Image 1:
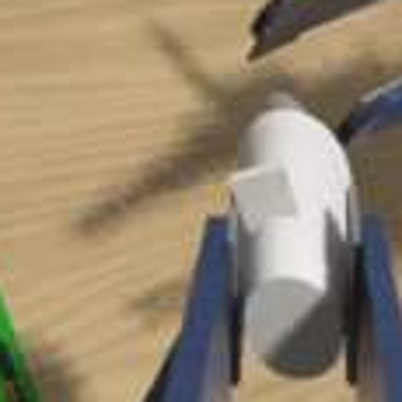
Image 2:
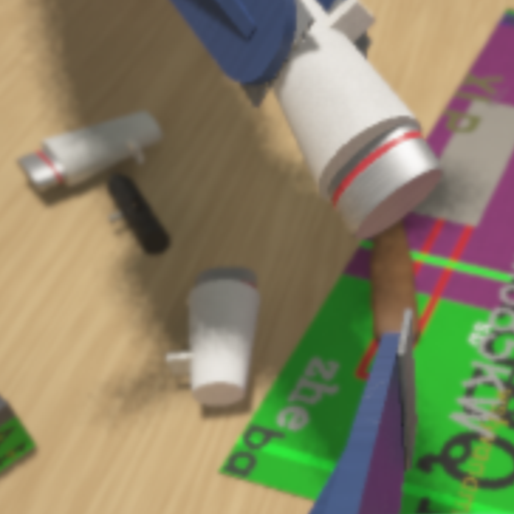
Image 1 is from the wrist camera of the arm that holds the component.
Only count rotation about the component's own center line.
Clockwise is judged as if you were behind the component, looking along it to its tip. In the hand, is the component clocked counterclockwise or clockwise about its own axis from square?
Counterclockwise
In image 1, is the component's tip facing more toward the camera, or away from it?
Away
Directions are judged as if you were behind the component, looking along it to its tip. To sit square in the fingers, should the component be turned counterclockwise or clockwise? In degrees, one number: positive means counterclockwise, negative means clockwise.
-17
